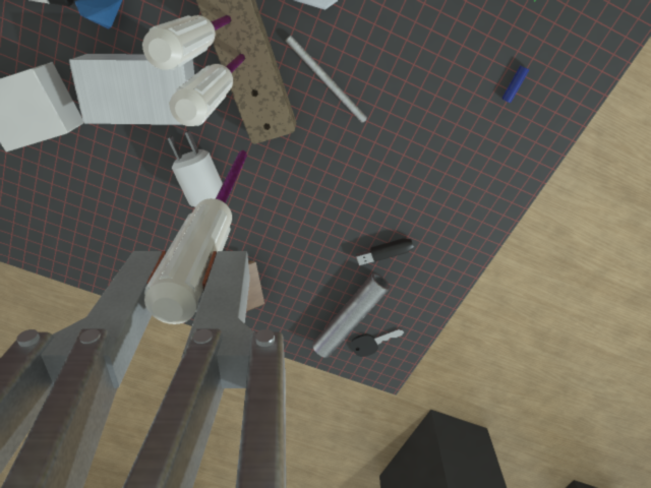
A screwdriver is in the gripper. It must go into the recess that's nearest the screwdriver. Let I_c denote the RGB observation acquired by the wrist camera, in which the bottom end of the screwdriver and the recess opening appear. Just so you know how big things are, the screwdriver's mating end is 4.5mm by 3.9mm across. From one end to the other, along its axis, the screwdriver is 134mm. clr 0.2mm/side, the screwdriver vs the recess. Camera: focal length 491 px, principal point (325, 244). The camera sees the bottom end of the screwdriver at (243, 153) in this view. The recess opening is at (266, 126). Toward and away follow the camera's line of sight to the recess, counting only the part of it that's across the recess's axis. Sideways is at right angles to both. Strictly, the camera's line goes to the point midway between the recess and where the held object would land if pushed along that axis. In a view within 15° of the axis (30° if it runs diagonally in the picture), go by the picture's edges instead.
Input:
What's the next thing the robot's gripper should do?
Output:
Roll the screwdriver 17° counterclockwise, as seen from its back end. Move the screwdriver 6 mm right and 5 mm to the far side. Then guide it straight in.
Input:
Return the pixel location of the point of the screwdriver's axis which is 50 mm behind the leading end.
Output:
(224, 191)
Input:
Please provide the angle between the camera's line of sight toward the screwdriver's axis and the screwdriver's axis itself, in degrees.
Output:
21°
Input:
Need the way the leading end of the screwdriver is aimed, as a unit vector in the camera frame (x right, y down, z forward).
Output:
[0.01, -0.48, 0.88]
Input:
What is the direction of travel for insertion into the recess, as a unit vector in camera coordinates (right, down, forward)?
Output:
[0.02, -0.49, 0.87]
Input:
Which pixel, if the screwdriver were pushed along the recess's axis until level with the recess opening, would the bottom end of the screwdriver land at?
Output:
(262, 115)
